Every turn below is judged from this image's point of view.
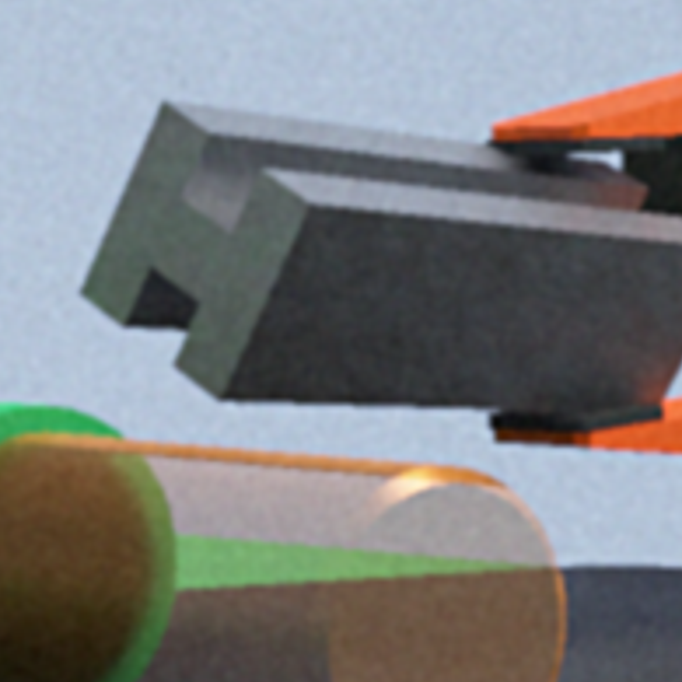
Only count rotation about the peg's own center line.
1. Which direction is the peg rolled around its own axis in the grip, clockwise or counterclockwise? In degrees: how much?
28 deg clockwise

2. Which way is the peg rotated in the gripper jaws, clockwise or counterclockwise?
clockwise
